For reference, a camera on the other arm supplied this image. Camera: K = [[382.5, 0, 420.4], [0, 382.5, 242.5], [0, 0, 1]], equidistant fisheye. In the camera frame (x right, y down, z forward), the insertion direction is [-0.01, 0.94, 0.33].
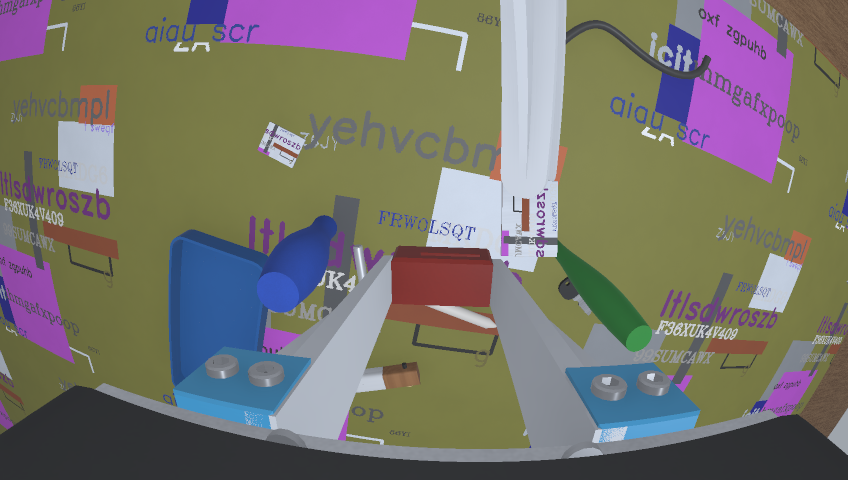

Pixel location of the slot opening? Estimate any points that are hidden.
(450, 254)
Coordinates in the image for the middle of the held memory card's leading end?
(529, 256)
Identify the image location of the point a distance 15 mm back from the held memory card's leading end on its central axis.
(529, 220)
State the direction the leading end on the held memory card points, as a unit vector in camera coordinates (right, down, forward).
[-0.03, 1.00, 0.00]
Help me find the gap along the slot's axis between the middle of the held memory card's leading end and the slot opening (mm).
1 mm
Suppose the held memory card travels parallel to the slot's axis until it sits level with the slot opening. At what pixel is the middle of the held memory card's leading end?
(528, 257)
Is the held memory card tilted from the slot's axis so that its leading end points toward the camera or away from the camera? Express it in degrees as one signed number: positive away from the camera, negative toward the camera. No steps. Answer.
-19.1
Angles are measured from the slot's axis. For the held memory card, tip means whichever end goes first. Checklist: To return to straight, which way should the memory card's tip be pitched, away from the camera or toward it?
The tip should be pitched 19.1° away from the camera.
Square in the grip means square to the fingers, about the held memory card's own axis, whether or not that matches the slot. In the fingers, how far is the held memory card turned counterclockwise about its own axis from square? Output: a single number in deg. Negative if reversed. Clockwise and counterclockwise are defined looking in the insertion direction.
+29.5
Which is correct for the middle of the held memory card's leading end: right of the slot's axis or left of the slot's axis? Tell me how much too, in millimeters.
right, 33 mm
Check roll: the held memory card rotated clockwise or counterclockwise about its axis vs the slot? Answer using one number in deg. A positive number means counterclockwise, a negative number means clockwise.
-0.2
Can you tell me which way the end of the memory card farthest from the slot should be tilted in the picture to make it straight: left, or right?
Right
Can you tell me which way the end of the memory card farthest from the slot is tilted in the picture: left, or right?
Left
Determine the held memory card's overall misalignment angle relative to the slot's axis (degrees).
19.3°
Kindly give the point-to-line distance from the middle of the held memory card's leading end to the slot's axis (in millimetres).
33 mm
